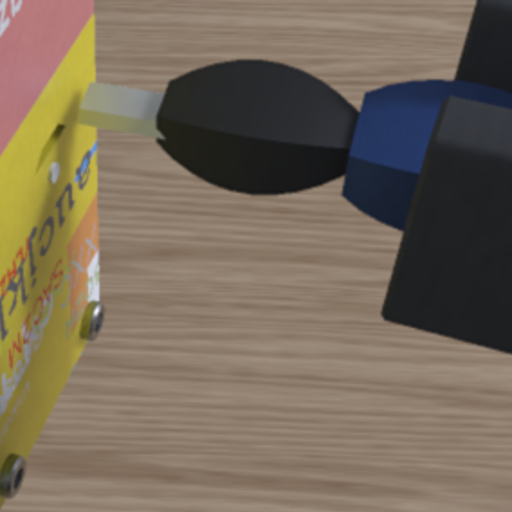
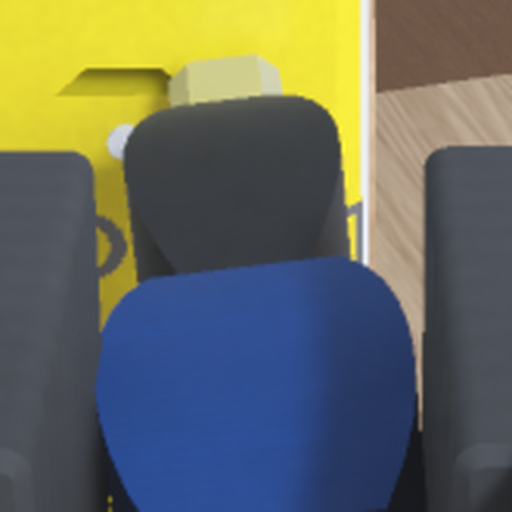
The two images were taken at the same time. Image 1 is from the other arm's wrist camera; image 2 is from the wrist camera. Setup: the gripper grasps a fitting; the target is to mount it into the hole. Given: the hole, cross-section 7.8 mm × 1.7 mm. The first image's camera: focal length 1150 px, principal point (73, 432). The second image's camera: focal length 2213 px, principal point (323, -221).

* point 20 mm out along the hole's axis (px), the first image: (248, 193)
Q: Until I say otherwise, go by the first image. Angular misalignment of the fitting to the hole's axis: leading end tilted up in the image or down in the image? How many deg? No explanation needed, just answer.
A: 3° down
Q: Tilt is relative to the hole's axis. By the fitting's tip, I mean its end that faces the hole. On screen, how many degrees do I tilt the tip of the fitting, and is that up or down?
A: 3°, up
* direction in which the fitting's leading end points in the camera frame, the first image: [-0.95, -0.22, 0.20]
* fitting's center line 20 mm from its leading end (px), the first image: (287, 133)
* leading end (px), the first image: (85, 98)
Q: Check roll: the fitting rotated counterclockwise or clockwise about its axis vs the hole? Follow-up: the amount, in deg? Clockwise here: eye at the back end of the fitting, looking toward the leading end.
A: 4° counterclockwise
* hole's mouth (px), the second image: (123, 81)
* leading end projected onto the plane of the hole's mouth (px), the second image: (223, 54)
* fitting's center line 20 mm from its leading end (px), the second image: (242, 247)
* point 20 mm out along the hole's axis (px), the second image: (88, 266)
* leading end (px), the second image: (222, 65)
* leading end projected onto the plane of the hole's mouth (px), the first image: (71, 95)
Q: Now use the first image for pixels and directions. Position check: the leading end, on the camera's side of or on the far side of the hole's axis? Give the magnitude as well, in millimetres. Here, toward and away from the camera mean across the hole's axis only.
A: 3.1 mm to the far side
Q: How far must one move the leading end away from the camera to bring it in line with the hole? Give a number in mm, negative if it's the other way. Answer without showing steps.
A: -3.1
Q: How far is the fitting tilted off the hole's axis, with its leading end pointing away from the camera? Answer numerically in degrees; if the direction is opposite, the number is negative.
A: -4
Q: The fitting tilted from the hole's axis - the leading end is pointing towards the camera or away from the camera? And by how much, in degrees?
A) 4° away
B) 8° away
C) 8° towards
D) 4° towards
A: D
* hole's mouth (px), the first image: (50, 143)
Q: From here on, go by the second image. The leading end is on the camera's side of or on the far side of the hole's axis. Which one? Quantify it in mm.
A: 2.5 mm to the camera's side
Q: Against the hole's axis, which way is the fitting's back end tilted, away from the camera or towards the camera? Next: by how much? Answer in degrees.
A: 1° towards
